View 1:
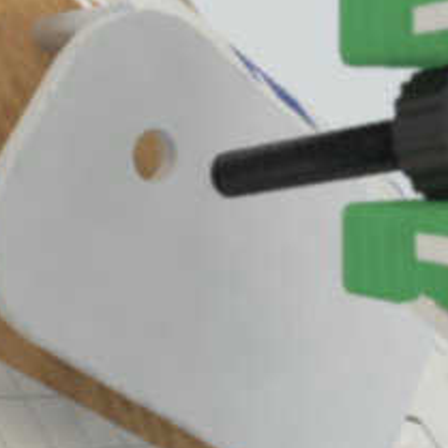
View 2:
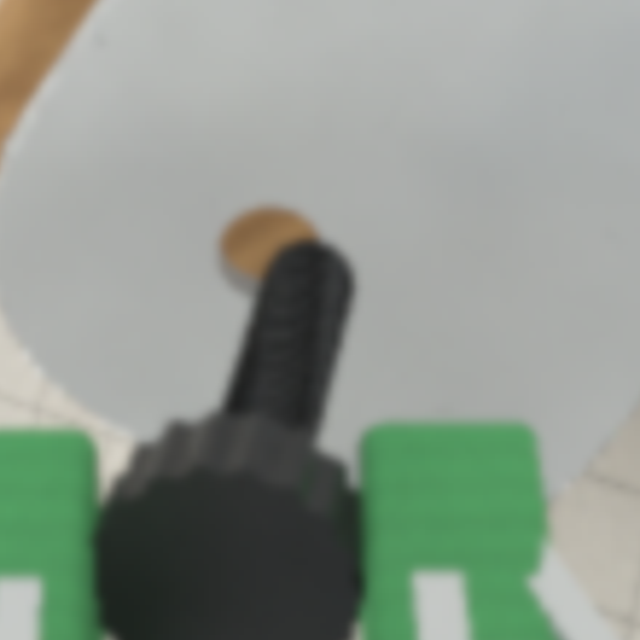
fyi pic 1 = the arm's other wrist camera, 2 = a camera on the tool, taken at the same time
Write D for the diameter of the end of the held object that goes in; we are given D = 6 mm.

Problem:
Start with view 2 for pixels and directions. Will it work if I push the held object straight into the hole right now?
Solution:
No. Swing the held object's rear end 8 deg to the right and 2 deg away from the viewer, pivoting on its leading end. Move the held object 2.6 mm to the left and 3.3 mm away from the viewer. Then push it straight in.
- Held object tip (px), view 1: [225, 175]
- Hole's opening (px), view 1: [155, 155]
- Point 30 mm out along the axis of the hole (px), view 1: [323, 156]
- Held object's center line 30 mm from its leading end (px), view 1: [421, 140]
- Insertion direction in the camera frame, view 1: [-0.69, 0.00, 0.72]
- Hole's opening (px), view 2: [270, 254]
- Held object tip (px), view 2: [310, 278]
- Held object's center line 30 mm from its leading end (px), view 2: [243, 515]
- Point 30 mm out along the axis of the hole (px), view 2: [274, 489]
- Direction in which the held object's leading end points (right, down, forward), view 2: [0.16, -0.37, 0.92]
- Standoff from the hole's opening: 10.1 mm
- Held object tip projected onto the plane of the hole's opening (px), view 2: [306, 209]
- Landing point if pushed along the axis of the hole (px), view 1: [175, 174]
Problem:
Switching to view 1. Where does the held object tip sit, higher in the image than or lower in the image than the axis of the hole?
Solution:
Lower
